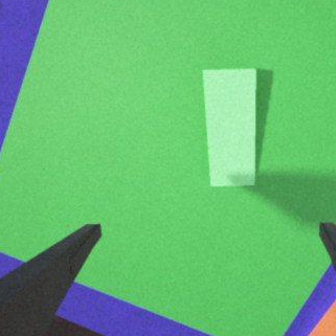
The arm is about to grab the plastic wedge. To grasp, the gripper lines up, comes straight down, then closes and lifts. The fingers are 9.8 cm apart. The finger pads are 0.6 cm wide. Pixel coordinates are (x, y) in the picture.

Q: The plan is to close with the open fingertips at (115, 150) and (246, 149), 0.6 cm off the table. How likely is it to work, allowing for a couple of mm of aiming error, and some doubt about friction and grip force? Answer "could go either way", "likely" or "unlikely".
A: unlikely
